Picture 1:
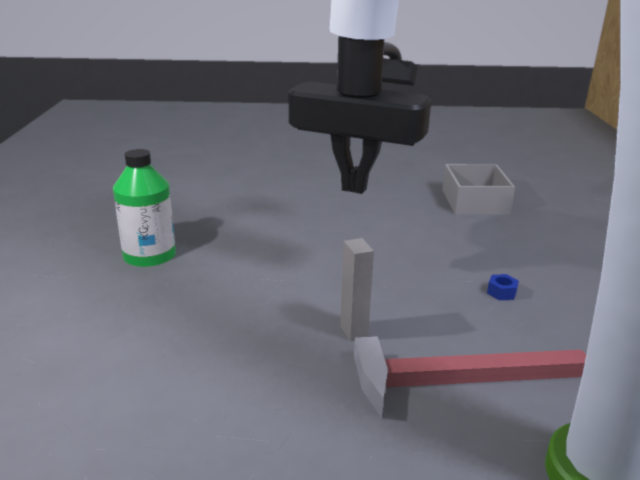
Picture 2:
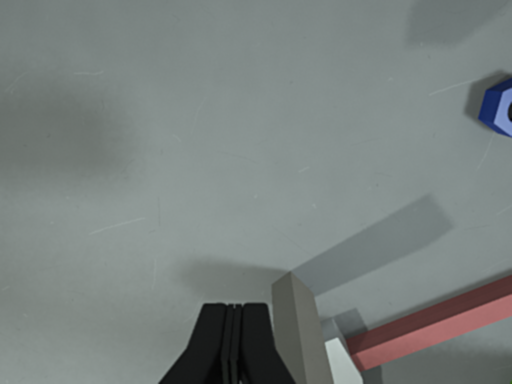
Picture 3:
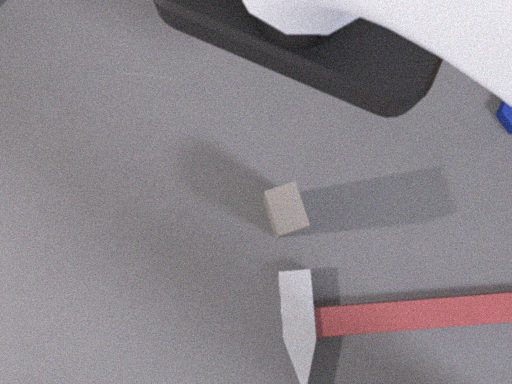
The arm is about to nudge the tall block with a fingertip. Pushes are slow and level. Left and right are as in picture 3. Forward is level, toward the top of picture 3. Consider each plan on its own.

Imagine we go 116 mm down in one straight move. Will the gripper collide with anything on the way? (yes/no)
no

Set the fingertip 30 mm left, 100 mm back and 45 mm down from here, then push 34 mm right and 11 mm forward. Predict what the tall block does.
It starts to tip over.

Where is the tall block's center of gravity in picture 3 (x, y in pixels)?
(284, 212)

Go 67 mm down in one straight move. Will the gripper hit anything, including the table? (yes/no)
no
